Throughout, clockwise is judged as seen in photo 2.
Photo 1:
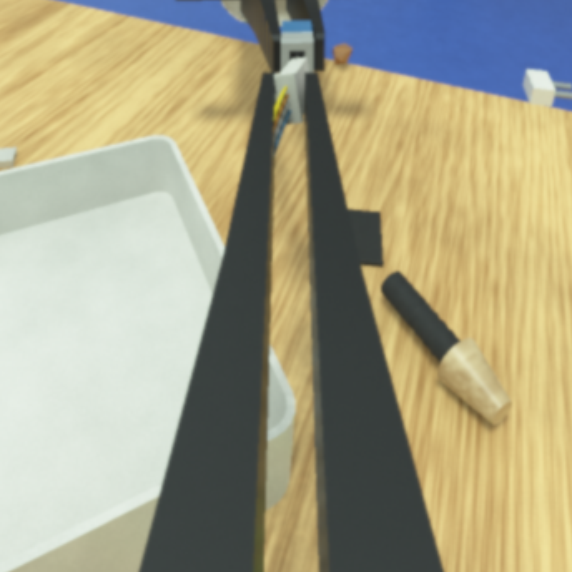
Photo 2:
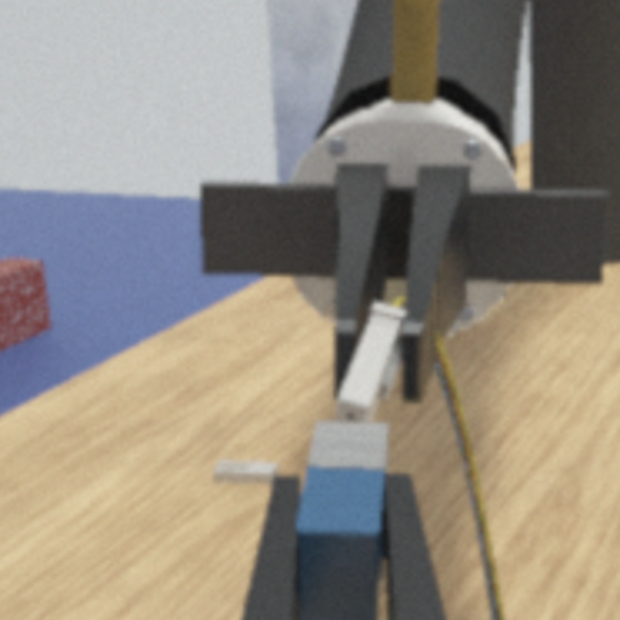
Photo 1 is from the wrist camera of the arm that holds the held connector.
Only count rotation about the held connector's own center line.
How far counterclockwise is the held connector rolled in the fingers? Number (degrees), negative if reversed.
-10
